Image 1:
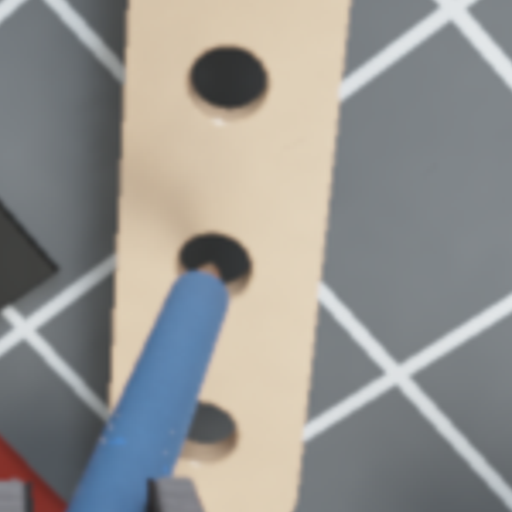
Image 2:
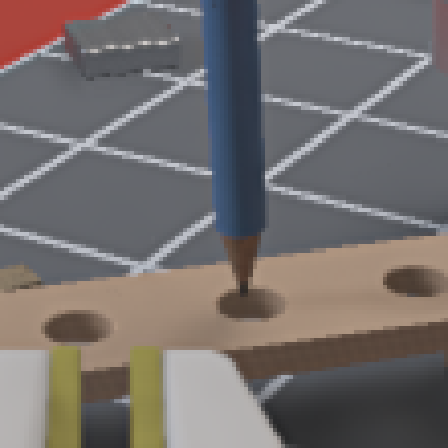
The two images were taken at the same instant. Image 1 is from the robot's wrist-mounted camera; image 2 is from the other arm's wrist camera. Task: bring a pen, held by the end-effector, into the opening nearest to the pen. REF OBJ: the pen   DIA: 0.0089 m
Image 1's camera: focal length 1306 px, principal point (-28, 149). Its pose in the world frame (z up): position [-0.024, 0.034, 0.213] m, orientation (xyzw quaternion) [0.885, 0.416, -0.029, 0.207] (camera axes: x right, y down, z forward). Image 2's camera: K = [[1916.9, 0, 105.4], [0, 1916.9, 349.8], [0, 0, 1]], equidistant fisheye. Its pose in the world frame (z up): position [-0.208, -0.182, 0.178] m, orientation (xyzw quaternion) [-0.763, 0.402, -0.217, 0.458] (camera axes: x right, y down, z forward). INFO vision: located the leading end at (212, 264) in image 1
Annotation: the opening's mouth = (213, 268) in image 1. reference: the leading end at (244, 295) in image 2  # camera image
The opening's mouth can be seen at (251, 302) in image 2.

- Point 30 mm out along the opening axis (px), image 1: (201, 362)
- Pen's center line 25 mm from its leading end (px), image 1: (187, 329)
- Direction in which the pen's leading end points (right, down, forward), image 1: [0.31, -0.27, 0.91]
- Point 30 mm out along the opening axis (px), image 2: (250, 141)
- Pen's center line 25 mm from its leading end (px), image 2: (237, 168)
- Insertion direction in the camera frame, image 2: [0.04, 0.87, 0.49]
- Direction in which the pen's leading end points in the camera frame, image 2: [0.08, 0.82, 0.57]
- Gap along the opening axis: 2 mm
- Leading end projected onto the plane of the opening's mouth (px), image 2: (244, 304)
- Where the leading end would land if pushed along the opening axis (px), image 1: (213, 260)

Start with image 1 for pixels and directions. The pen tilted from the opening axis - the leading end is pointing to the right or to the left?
Right

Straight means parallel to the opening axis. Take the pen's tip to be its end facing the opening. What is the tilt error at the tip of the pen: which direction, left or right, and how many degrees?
Right, 5°

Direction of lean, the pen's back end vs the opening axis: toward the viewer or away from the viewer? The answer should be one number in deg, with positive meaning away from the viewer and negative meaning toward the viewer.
-3
